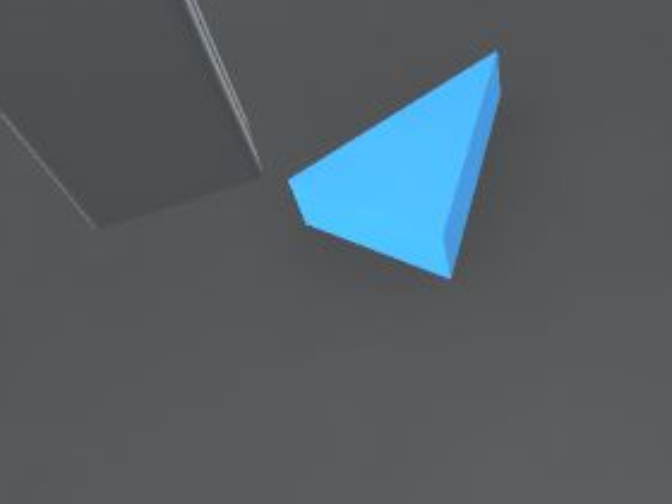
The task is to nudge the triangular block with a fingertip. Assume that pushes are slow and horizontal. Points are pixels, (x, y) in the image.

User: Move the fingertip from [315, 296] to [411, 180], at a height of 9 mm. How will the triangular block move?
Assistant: It slides along with almost no turn.
